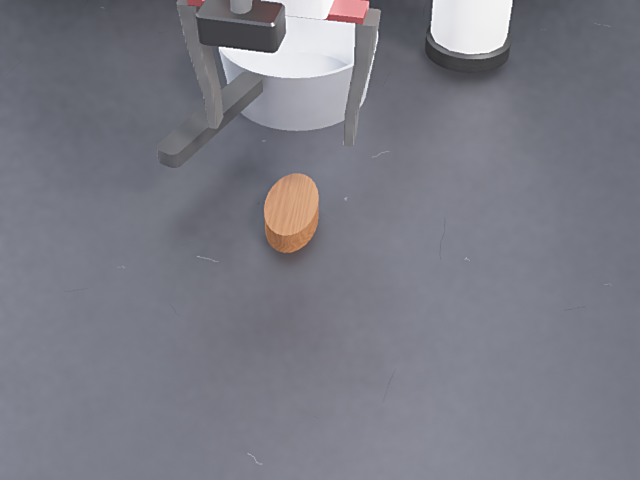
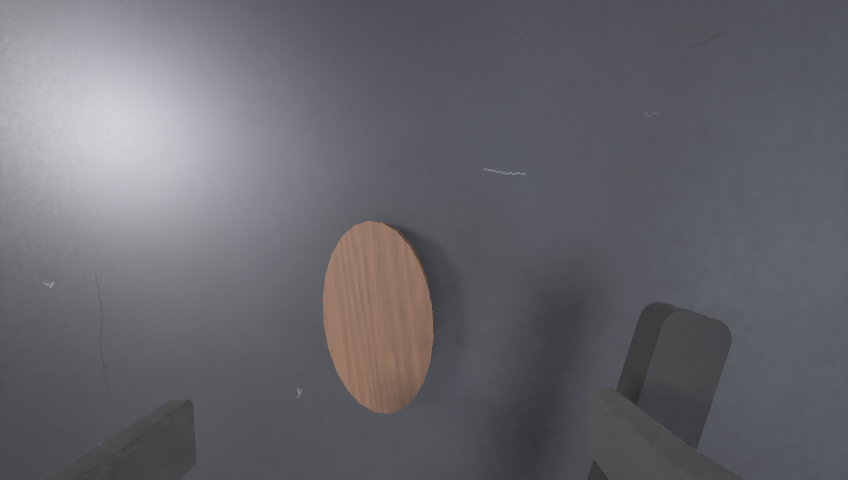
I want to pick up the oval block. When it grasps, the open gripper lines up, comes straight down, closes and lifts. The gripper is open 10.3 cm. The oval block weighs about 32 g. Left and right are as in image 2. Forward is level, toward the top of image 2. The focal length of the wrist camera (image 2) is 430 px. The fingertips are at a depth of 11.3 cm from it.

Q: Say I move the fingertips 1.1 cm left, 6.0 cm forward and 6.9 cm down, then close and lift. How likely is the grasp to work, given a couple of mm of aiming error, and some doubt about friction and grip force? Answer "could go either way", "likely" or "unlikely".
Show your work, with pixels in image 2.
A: Open fingertips: (253, 211) and (500, 204)
Their height above the table: 1.3 cm
Way in: clear.
The fingers overlap it by 0.7 cm from their tips.
They only catch its edge, so the first finger pushes it aside.
Answer: unlikely
